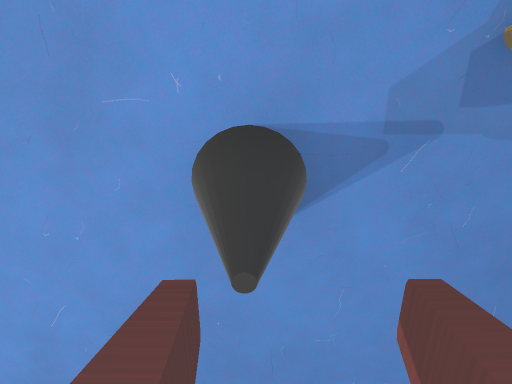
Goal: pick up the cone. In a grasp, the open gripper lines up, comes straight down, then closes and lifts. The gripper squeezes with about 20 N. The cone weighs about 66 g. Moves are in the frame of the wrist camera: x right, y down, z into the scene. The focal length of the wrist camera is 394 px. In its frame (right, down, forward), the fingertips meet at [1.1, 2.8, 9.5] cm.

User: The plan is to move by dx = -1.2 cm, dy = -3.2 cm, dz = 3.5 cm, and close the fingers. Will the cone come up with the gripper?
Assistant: No

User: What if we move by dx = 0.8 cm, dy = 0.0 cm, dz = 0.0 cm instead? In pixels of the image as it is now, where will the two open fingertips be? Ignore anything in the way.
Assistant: [233, 308] and [435, 307]

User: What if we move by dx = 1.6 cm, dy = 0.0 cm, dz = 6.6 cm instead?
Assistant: [260, 260] and [379, 260]

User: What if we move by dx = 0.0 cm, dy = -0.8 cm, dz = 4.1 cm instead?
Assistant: [215, 250] and [357, 249]

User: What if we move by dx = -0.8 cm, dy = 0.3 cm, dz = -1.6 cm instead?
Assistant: [149, 348] and [391, 347]

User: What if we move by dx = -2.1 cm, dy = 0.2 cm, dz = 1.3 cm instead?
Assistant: [128, 300] and [306, 299]

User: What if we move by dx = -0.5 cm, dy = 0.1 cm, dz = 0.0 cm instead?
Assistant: [176, 312] and [379, 311]

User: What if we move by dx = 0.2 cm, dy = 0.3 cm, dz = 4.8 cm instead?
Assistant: [222, 276] and [357, 276]
